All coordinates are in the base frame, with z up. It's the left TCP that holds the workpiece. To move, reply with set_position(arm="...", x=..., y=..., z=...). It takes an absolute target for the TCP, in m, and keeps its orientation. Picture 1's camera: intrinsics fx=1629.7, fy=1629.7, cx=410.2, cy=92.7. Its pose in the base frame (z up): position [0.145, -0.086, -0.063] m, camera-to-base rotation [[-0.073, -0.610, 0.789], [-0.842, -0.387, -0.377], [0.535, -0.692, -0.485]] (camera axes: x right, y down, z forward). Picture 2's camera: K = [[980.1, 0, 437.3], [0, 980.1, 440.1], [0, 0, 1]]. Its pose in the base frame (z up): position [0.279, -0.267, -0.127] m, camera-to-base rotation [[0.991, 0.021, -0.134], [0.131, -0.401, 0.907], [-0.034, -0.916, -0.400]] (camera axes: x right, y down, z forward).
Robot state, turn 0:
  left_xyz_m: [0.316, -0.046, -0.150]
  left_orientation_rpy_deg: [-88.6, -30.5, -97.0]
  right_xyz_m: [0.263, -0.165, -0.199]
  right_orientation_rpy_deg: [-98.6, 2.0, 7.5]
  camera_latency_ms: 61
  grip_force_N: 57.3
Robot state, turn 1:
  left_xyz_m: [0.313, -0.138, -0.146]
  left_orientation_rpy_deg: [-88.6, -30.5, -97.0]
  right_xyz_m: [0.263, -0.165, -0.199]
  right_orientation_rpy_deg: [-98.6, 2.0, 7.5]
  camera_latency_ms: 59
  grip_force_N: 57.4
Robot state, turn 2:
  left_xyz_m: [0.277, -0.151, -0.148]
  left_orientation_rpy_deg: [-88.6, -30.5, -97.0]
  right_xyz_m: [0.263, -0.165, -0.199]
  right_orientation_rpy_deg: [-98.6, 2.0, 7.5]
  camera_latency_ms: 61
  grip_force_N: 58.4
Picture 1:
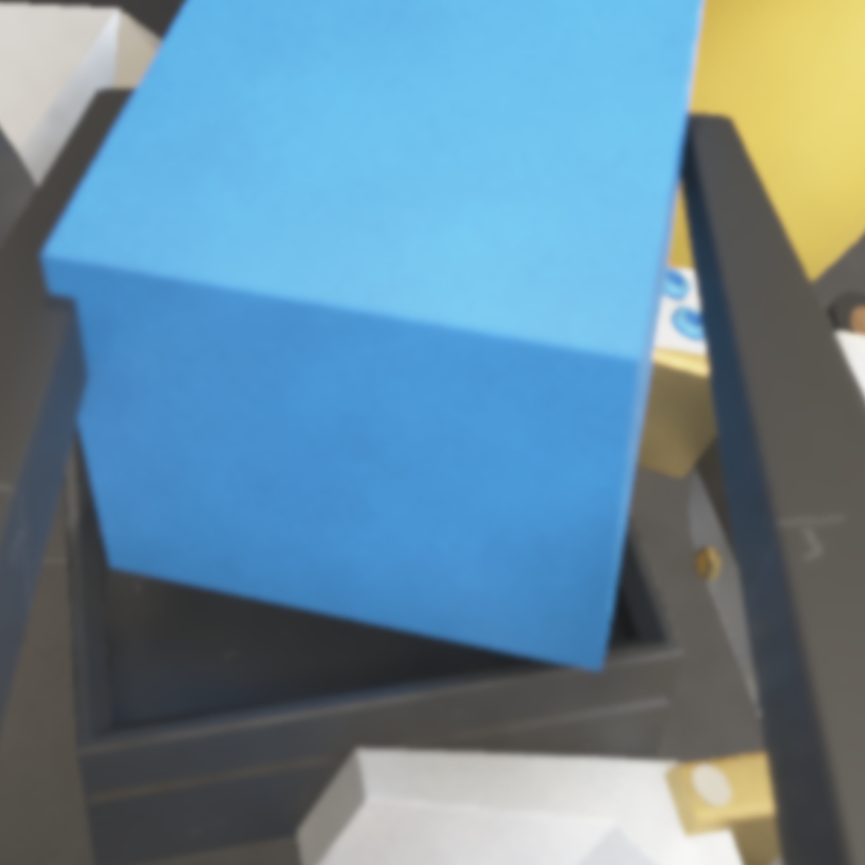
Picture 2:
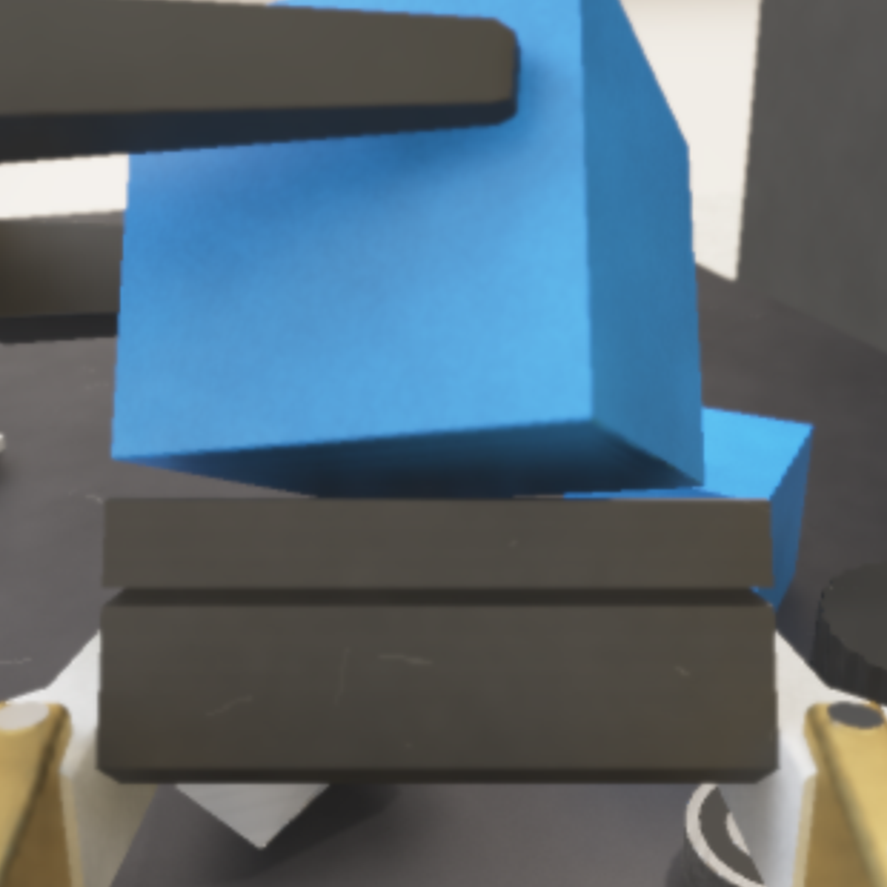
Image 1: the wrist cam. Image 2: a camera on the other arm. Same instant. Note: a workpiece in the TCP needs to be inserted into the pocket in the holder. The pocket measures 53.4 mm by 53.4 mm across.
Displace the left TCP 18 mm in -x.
set_position(arm="left", x=0.259, y=-0.151, z=-0.148)
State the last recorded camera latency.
61 ms
